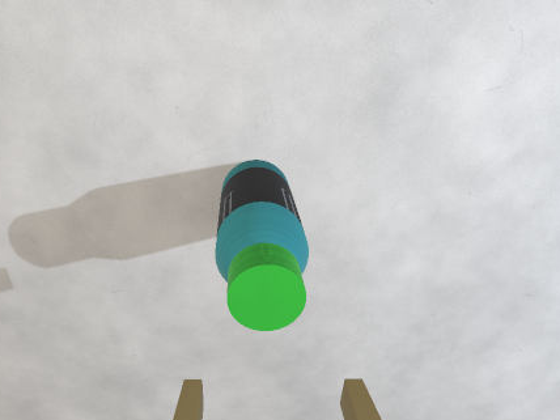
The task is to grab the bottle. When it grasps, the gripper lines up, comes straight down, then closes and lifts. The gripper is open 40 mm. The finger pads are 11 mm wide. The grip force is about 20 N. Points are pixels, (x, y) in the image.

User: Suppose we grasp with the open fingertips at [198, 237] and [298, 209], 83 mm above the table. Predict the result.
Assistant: It slips out as the fingers close.
